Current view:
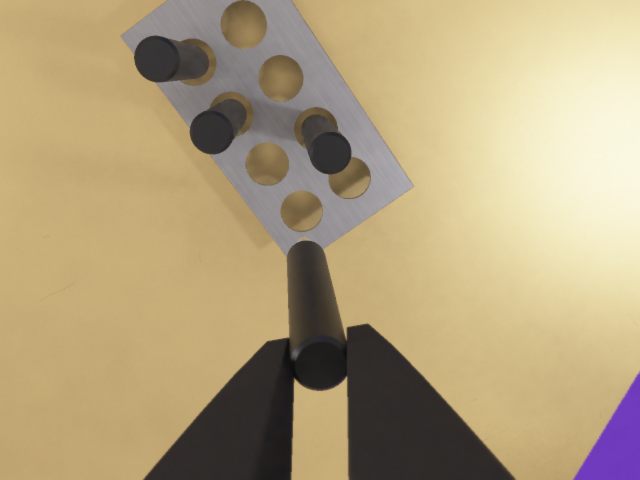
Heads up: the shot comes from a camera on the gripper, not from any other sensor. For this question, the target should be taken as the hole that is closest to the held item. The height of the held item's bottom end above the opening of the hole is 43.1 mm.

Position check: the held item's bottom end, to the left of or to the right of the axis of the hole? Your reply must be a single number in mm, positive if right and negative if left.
-1

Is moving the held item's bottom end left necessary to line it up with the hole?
No

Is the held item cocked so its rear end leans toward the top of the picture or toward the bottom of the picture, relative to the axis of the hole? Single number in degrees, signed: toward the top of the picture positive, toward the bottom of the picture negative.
0.3
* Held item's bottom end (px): [303, 239]
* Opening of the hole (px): [301, 211]
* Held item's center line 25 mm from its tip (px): [306, 259]
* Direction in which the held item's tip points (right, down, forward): [-0.06, -0.26, 0.96]
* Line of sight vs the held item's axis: 14.9°
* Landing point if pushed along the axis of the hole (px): [299, 212]
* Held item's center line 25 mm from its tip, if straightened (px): [306, 259]
